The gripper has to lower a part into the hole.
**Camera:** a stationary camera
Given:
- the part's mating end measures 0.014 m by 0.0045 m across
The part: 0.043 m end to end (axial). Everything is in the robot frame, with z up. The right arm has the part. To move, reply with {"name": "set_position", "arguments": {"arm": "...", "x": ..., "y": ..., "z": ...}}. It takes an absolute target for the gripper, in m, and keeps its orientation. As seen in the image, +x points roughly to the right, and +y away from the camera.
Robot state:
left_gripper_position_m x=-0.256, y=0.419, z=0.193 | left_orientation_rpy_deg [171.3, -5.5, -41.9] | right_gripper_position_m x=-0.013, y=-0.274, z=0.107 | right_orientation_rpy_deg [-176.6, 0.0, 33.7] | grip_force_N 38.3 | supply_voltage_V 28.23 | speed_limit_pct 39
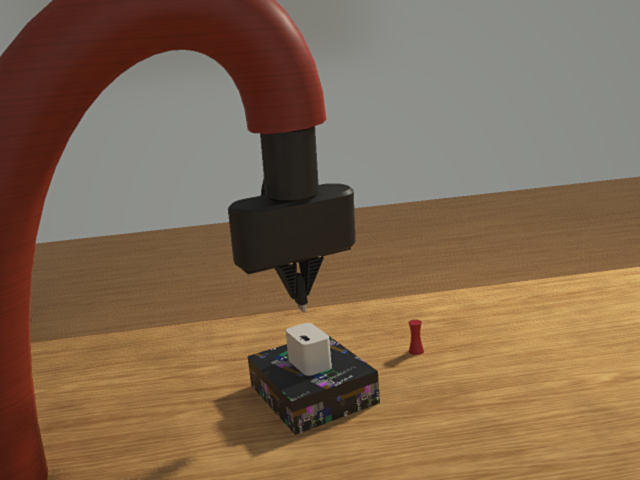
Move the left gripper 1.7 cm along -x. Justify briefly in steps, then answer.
Now at x=-0.256, y=0.419, z=0.193
Move by x=-0.017, y=0.000, z=0.000
x: -0.256 - 0.017 = -0.273
y: 0.419 + 0.000 = 0.419
z: 0.193 + 0.000 = 0.193
Final answer: {"name": "set_position", "arguments": {"arm": "left", "x": -0.273, "y": 0.419, "z": 0.193}}
